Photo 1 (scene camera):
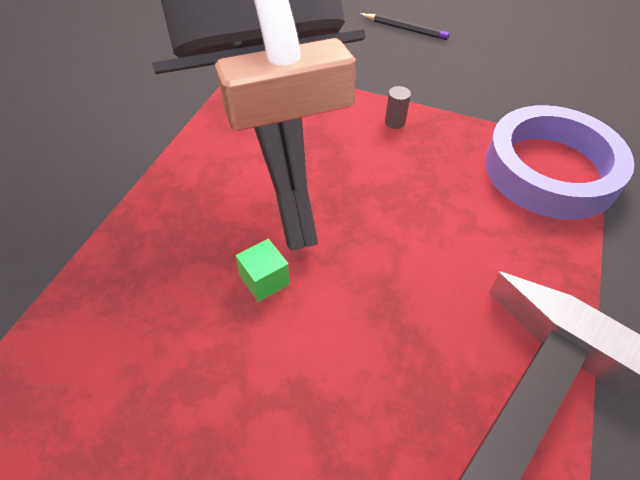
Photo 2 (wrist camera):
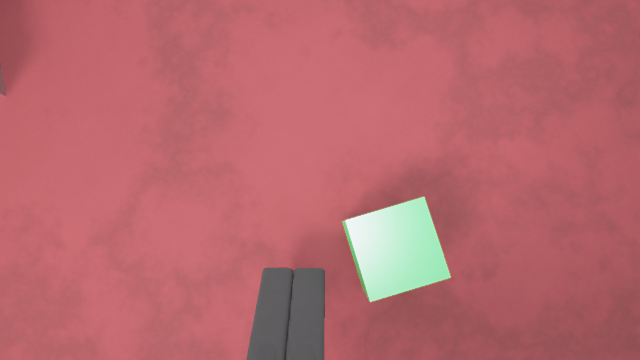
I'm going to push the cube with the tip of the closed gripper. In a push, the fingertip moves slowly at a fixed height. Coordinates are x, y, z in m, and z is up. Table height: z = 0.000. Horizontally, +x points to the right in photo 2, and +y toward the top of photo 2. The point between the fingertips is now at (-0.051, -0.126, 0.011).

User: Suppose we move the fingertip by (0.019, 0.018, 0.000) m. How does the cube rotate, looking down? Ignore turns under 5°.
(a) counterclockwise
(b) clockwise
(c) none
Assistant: b
